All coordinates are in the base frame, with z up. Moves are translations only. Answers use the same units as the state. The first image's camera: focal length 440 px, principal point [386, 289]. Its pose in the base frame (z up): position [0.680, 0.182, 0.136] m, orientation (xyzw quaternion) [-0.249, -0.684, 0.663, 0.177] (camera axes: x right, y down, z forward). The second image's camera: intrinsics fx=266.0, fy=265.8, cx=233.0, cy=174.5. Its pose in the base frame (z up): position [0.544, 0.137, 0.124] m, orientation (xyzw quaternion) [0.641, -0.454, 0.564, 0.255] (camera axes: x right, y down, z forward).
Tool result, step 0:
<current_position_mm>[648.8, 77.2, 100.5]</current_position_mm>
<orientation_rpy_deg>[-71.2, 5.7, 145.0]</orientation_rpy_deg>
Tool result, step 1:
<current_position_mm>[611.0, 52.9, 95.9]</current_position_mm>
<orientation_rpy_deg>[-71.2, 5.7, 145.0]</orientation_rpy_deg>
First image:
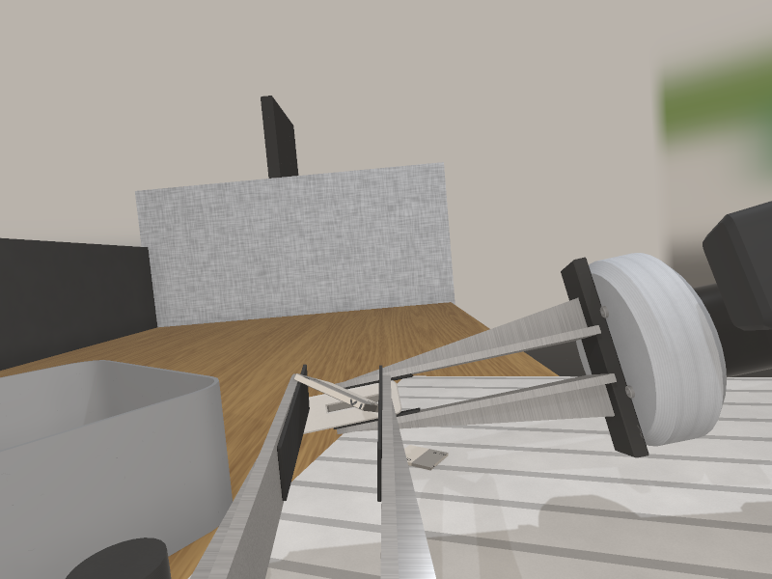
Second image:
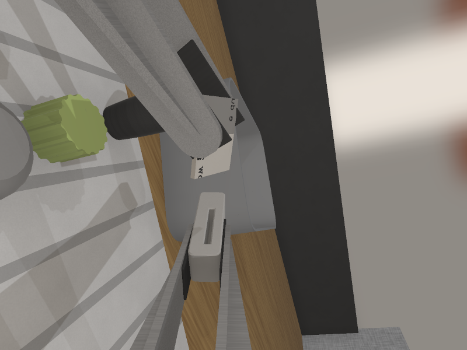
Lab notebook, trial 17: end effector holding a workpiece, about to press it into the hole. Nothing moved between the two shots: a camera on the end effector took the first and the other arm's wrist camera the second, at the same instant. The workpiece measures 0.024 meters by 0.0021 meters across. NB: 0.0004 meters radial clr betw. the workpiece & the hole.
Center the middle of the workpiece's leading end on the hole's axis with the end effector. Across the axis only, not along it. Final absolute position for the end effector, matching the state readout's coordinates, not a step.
[612.3, 52.8, 94.0]
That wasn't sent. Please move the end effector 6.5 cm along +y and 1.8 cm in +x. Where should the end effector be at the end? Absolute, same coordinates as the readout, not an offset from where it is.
[629.0, 117.9, 95.9]
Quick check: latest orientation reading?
[-71.2, 5.7, 145.0]
